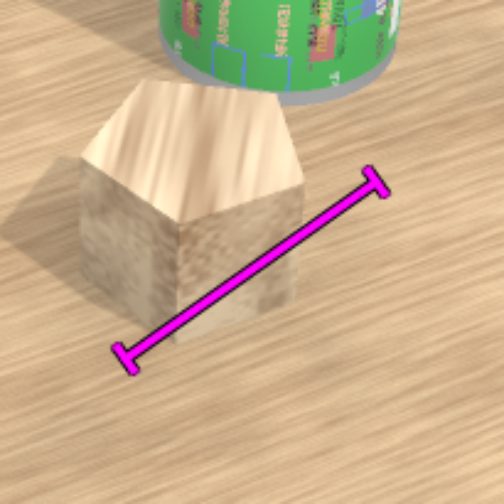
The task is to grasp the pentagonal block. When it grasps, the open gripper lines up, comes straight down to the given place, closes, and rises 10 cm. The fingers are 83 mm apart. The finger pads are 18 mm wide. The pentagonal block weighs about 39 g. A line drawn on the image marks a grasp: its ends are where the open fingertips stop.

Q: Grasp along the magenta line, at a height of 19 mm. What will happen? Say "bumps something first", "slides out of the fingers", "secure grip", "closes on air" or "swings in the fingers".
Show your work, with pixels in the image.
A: Open fingertips: (125, 358) and (376, 182)
Way in: clear.
The fingers overlap it by 19 mm from their tips.
Width at the pads: 37 mm
Once gripped, the pads press on it about 20° from head-on.
Weight: about 39 g
Center of mass: (194, 206), 20 mm horizontally from the middle of where it's gripped
The pads can hold that.
Answer: secure grip
